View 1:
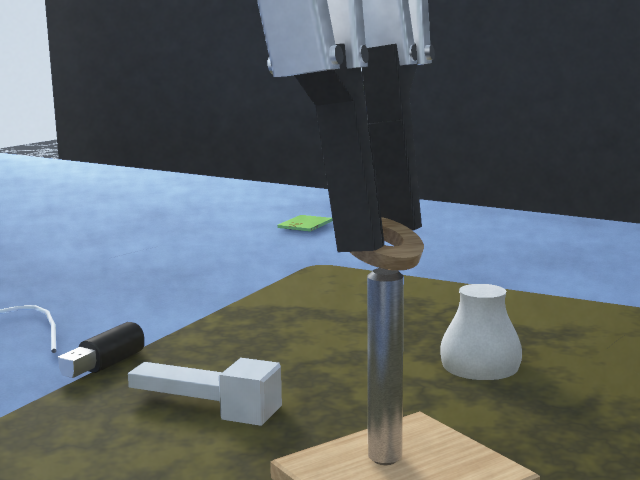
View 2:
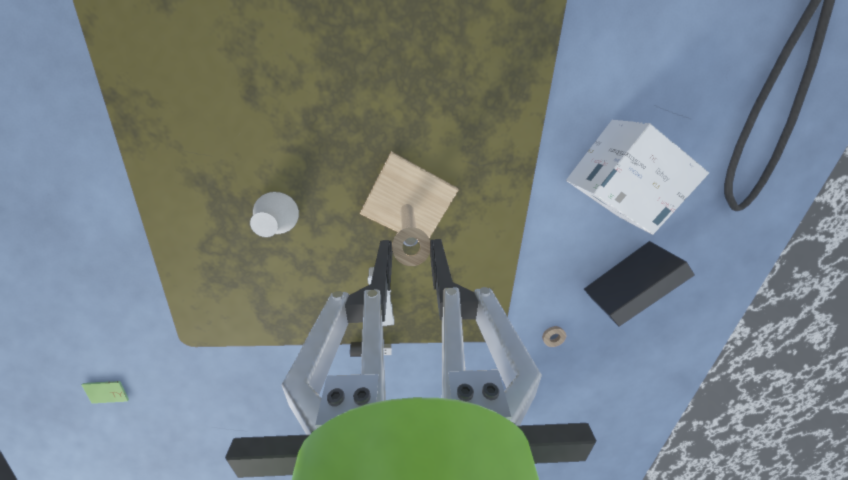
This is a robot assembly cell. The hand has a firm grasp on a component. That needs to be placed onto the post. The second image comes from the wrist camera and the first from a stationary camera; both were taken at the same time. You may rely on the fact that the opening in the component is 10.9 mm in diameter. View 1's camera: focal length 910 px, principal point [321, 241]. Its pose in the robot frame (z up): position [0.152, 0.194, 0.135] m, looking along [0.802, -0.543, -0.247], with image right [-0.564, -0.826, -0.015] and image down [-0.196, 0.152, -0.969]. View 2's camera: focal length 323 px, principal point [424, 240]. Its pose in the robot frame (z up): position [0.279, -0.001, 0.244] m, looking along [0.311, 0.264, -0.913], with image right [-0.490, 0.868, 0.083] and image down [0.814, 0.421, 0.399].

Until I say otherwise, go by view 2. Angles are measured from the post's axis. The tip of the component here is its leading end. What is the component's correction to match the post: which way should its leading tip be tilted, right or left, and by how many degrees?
Right, 7 degrees
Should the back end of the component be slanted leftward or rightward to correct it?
It should be slanted leftward.
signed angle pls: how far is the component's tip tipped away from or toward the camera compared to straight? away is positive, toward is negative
+20°
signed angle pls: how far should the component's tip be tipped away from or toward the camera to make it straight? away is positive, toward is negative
-20°
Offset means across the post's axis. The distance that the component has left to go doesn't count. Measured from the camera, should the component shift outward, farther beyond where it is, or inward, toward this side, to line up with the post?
Inward
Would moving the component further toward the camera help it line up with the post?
Yes
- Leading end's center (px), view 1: [380, 248]
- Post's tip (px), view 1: [385, 271]
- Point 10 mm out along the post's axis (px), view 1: [385, 236]
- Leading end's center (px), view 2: [410, 246]
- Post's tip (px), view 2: [410, 239]
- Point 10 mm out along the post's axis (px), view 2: [411, 246]
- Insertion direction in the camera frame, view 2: [-0.08, -0.40, 0.91]
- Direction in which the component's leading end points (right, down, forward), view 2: [-0.17, -0.05, 0.98]
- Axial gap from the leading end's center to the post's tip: 6 mm
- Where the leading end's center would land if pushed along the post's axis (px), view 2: [410, 242]
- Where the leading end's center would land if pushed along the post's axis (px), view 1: [380, 270]
